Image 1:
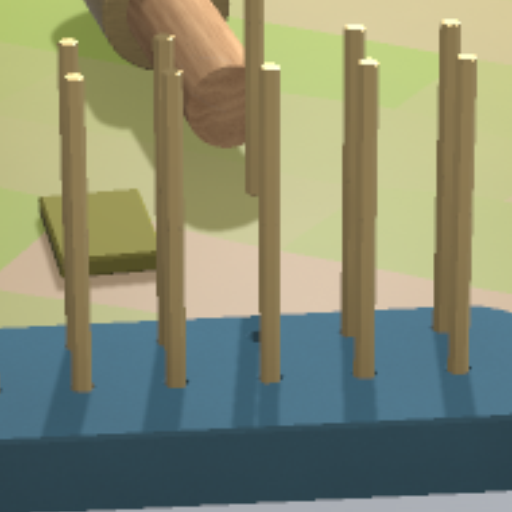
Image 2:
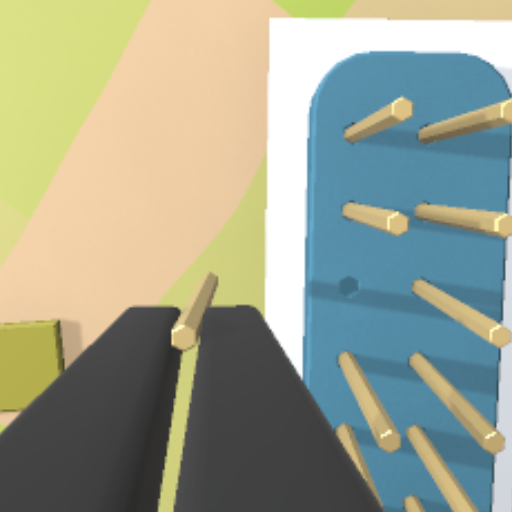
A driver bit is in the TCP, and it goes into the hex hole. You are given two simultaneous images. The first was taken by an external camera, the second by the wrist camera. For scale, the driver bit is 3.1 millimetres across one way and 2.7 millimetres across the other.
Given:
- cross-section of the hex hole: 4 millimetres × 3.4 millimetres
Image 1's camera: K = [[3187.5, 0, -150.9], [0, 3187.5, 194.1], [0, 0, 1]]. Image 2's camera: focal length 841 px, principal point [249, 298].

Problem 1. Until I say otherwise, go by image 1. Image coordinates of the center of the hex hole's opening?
[259, 336]

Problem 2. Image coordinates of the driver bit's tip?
[254, 193]

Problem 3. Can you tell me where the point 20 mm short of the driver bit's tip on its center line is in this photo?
[254, 76]

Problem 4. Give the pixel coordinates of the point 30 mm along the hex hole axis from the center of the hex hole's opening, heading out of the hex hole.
[259, 156]

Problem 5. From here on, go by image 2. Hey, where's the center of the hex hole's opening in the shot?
[349, 287]

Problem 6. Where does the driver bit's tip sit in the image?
[209, 280]

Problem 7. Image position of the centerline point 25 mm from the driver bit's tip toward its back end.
[200, 301]

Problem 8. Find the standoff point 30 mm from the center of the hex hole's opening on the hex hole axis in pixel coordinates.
[372, 311]

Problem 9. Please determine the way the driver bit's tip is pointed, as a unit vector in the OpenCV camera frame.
[0.01, -0.14, 0.99]

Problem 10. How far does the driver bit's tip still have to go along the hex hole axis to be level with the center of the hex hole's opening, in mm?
12.3 mm

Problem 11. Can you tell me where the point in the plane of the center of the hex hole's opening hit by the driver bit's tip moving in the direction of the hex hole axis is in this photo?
[213, 273]

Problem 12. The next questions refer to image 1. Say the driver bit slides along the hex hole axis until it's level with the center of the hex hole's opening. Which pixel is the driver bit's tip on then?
[255, 263]

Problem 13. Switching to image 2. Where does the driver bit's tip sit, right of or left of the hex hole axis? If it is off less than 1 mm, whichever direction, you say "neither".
Left

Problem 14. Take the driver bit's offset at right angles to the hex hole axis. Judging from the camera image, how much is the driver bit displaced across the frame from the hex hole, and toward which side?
25.1 mm toward the left

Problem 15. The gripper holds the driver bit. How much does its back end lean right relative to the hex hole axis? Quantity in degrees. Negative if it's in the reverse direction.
-0.1

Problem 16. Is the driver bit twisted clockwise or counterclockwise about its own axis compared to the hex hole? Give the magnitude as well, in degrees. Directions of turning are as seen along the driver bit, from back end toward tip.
Unclear from this view: somewhere between 14.0° clockwise and 18.0° counterclockwise. I'd look again from closer, or from another side.

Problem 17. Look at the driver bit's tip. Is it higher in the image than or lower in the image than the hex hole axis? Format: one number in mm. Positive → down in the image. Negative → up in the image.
-2.6

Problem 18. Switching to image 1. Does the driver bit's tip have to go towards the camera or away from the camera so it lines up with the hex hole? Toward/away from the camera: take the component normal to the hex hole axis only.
Towards
